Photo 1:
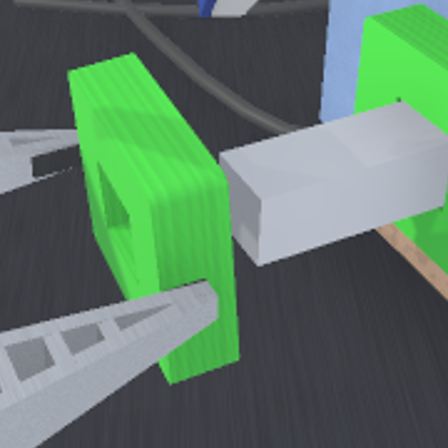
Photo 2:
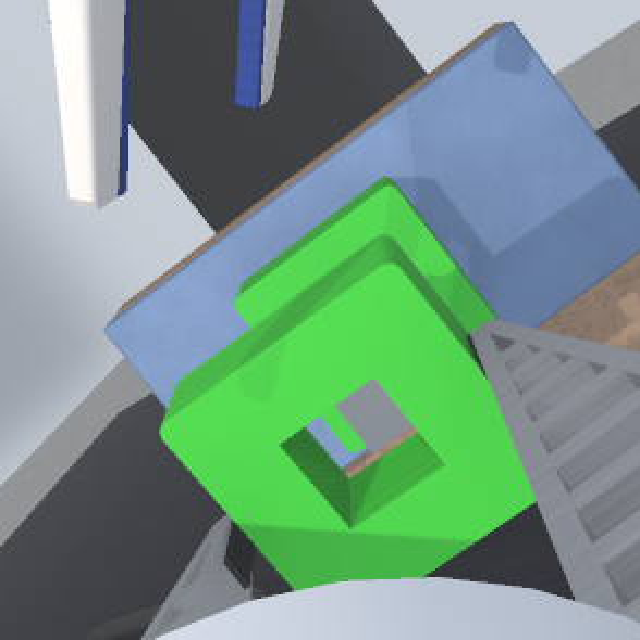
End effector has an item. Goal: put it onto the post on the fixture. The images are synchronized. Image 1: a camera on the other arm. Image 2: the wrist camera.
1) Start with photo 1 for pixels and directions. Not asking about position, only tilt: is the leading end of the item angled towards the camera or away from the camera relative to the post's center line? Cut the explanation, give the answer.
Towards
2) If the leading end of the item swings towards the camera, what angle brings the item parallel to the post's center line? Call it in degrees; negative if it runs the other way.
-6
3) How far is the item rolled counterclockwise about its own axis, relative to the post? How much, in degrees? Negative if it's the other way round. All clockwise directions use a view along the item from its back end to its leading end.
0
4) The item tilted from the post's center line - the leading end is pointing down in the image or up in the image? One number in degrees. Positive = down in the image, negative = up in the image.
-1
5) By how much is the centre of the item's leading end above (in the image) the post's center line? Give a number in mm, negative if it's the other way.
5.3
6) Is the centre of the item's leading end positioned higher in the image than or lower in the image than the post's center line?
Higher
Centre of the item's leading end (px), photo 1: (184, 200)
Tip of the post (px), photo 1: (238, 209)
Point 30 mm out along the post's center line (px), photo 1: (120, 244)
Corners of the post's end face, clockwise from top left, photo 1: (219, 153), (261, 200), (257, 266), (217, 216)
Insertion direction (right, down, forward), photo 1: [0.93, -0.22, 0.29]
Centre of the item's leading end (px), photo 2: (359, 409)
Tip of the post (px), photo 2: (382, 392)
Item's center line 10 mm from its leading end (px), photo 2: (361, 436)
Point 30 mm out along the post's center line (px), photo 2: (391, 455)
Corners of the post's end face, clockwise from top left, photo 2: (318, 384), (391, 330), (446, 401), (373, 454)
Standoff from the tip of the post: 12.4 mm
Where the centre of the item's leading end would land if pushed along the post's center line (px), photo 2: (357, 387)
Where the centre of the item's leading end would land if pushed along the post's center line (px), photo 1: (231, 186)
